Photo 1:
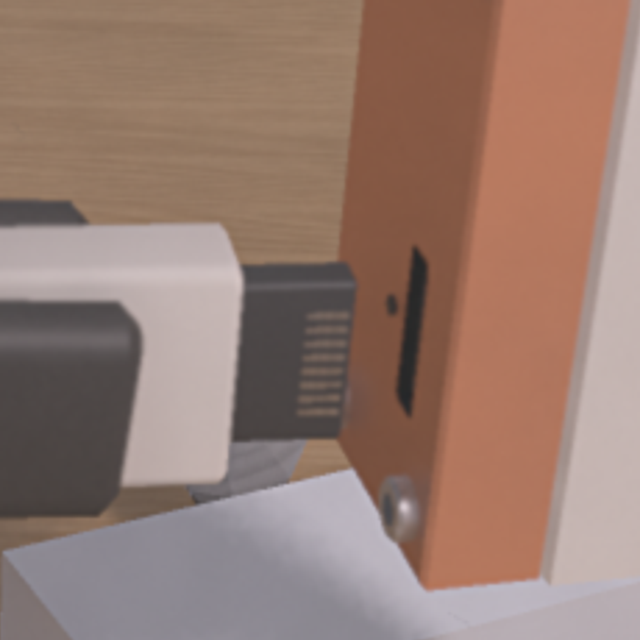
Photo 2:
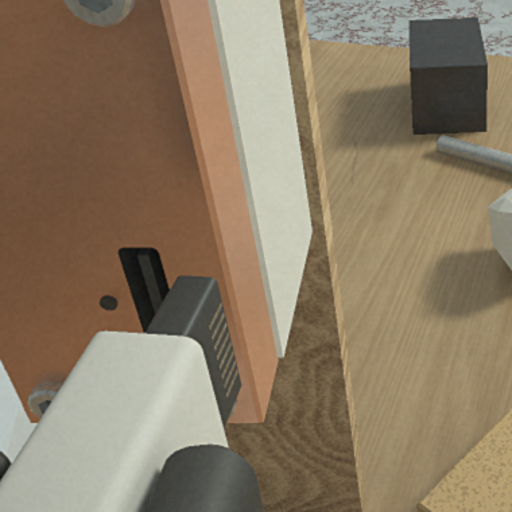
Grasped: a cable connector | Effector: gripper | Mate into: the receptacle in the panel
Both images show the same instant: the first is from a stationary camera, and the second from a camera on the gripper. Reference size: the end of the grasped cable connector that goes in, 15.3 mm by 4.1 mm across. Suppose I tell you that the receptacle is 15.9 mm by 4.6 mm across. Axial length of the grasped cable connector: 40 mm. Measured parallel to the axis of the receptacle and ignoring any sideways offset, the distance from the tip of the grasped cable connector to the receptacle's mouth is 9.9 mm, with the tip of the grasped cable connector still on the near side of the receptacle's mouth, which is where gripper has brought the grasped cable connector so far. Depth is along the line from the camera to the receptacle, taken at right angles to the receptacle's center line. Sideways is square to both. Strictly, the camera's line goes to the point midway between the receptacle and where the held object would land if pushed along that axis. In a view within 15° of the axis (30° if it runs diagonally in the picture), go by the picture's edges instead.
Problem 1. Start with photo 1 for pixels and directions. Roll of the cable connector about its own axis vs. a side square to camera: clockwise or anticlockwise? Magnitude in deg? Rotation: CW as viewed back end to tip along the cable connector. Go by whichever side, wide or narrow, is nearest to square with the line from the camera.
Clockwise, 30°
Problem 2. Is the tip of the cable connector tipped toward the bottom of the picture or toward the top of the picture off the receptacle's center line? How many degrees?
Down, 3°
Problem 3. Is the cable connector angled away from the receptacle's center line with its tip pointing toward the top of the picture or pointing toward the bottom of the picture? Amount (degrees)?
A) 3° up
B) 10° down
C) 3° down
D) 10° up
C
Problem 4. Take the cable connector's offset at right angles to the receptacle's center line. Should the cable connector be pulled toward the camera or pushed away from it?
pushed
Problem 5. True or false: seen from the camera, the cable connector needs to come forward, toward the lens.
False
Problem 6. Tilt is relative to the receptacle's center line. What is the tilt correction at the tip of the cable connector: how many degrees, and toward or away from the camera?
5° away from the camera
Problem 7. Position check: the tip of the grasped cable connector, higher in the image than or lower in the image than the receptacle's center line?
Lower
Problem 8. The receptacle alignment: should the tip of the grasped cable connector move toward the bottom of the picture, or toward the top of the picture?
Up
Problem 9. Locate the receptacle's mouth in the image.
(412, 332)
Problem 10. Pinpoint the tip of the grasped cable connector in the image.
(344, 351)
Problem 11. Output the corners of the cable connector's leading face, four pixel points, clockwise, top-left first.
(348, 258), (358, 282), (340, 441), (331, 417)
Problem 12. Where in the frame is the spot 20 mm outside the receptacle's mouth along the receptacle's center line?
(194, 350)
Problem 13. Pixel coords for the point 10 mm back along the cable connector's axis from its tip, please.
(227, 354)
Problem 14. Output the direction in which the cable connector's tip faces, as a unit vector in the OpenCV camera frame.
[0.99, -0.04, 0.14]
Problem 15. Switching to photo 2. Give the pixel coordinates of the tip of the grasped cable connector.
(211, 333)
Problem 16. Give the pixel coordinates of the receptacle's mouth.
(153, 301)
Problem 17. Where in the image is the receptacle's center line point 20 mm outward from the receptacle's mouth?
(89, 446)
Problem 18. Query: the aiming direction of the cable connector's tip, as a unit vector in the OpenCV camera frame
[0.12, -0.57, 0.81]
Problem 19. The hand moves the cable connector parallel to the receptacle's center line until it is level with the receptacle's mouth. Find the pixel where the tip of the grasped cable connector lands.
(233, 269)
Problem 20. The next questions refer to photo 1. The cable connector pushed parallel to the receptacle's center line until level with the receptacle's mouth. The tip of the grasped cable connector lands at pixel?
(455, 341)
